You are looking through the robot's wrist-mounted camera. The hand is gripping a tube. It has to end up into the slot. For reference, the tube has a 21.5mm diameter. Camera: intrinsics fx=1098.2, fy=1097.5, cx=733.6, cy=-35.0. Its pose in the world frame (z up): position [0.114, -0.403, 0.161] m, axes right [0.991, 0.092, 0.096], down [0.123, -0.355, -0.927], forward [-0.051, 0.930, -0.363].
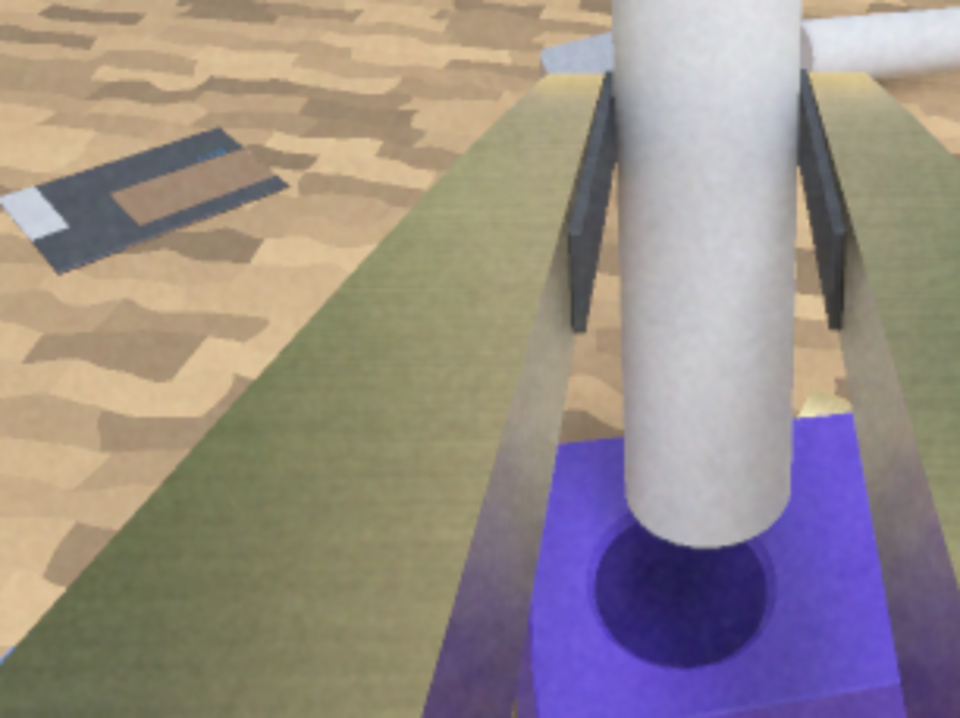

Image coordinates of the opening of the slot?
(682, 578)
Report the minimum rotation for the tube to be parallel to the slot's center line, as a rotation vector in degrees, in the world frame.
[5, 6, 0]
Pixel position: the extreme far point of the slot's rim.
(690, 507)
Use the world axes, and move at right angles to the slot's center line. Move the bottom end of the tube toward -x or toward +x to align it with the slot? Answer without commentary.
-x
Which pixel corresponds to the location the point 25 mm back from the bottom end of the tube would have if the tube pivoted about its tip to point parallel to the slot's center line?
(726, 333)
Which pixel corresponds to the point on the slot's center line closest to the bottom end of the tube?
(690, 503)
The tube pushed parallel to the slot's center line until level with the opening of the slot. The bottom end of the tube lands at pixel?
(699, 562)
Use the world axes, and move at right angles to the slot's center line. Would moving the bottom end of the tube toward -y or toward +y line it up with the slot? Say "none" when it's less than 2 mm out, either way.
-y
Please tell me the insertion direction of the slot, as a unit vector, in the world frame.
[0.00, 0.00, -1.00]
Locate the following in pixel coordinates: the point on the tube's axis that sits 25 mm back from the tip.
(707, 320)
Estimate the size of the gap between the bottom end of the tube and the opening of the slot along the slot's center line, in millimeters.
13.2
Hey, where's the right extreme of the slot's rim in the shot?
(768, 589)
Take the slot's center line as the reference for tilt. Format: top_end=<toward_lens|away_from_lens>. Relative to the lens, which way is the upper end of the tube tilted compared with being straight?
top_end=away_from_lens
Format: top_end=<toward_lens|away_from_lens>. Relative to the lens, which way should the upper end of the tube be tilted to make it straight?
top_end=toward_lens
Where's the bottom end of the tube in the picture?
(708, 488)
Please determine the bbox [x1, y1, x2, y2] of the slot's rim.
[595, 506, 767, 661]
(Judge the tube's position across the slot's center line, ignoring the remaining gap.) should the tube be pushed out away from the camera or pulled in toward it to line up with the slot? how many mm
pulled in toward the camera, 2.7 mm
